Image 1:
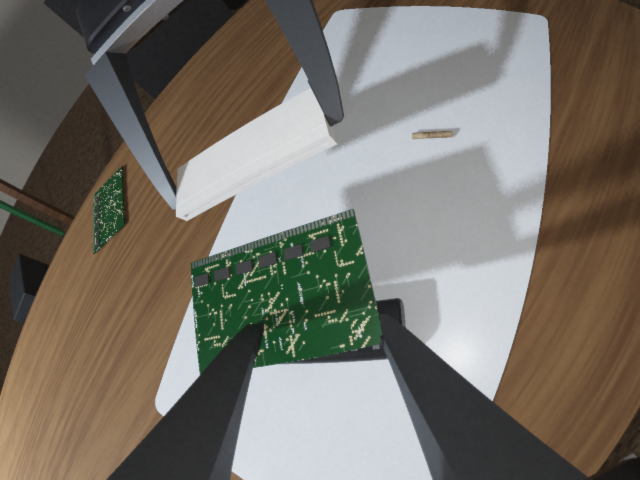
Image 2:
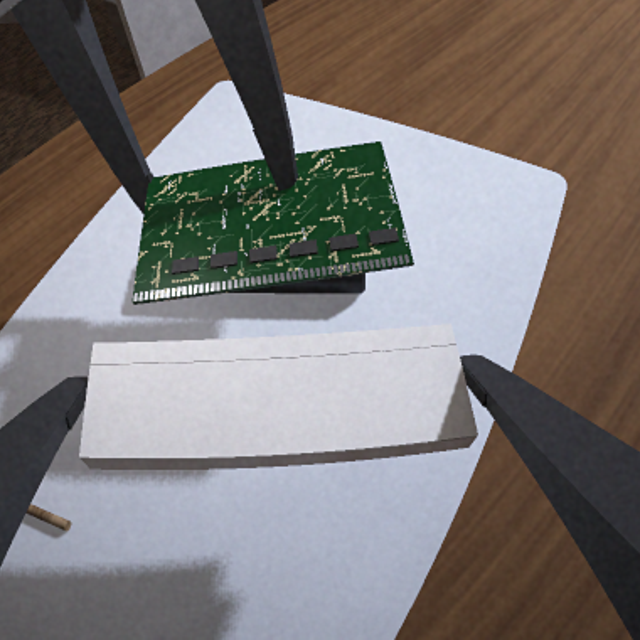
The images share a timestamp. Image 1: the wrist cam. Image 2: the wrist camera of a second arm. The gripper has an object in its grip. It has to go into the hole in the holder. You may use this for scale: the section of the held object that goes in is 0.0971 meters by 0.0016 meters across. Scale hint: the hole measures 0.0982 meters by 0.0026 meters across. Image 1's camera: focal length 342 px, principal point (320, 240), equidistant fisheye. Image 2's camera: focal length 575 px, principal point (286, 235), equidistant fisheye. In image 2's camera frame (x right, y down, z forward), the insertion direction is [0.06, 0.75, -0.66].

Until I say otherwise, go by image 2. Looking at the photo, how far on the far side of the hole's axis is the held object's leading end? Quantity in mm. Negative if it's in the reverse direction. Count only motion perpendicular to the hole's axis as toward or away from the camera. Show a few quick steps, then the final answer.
Image 2: leading end at (269, 285), hole at (272, 344)
Image 1: leading end at (263, 238), hole at (246, 183)
Let g be the gap along the axis, d the offset away from image 2's camera, and s the offset to the right in image 2
s ≈ 0.0 mm
In image 2 it looks 19.6 mm out along the axis: 0.86 g - 0.51 d = 19.6
In image 1 it looks 28.9 mm out along the axis: 0.83 g + 0.44 d + 0.33 s = 28.9
Solving: g = 29.1 mm, d = 10.7 mm
Final answer: +10.7

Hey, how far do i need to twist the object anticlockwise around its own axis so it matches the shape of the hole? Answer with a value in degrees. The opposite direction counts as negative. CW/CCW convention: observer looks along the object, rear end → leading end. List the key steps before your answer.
Across its leading end, its midline runs from (139, 303) to (406, 265)
Matched to the hole, that would run from (134, 292) to (405, 277)
So it's rolled about 8° clockwise
Final answer: +8

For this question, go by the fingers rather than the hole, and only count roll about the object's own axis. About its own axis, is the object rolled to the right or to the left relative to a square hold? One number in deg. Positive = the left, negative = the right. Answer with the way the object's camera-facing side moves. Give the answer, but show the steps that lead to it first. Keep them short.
Across its leading end, its midline runs from (139, 303) to (406, 265)
Square in the fingers, that would run from (161, 326) to (398, 235)
So it's rolled about 20° to the right
Final answer: -20

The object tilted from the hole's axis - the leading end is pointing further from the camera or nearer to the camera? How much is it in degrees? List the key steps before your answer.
Leading end at (269, 285)
50 mm back along its center line: (264, 182)
If it were straight, that would be at (264, 182)
The difference has a component of 0.0 px further from the camera
At about 1.86 px/mm, that's 0.0 / 1.86 = 0.0 mm
Its rear end leans asin(0.0 / 50) = 0° that way
Final answer: 0°
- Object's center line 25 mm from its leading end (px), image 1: (269, 285)
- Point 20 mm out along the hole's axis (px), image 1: (249, 216)
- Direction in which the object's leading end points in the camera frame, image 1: [-0.17, -0.91, 0.38]
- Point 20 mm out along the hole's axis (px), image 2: (269, 288)
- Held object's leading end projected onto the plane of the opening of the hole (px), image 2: (273, 362)
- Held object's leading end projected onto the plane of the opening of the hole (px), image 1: (258, 190)

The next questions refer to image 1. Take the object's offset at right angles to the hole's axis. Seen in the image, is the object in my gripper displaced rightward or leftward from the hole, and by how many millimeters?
Rightward, 6.2 mm

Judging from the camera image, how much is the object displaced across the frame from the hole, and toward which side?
6.2 mm toward the right
